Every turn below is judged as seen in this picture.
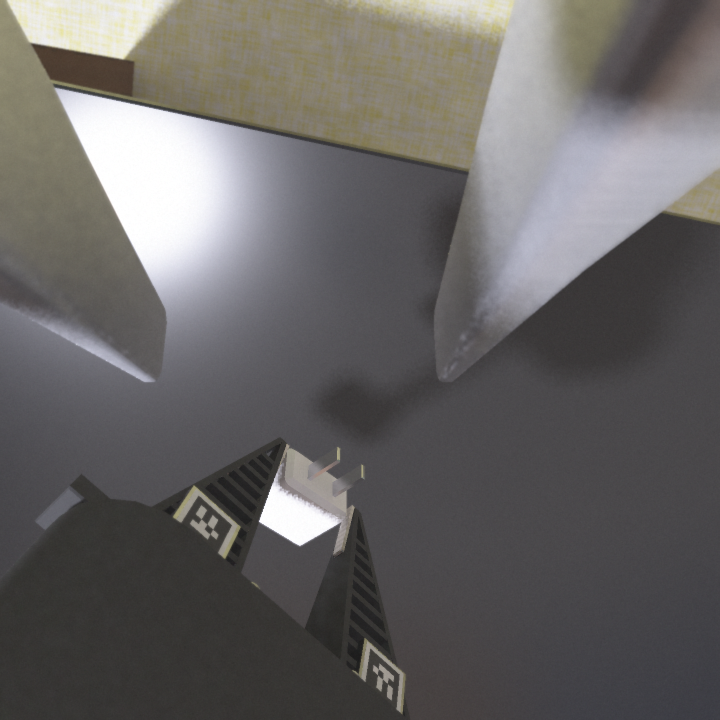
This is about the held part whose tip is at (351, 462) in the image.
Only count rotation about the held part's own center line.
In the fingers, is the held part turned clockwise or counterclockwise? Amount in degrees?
Counterclockwise, 17.4°
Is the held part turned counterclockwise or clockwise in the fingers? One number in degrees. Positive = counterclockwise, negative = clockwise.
17.4
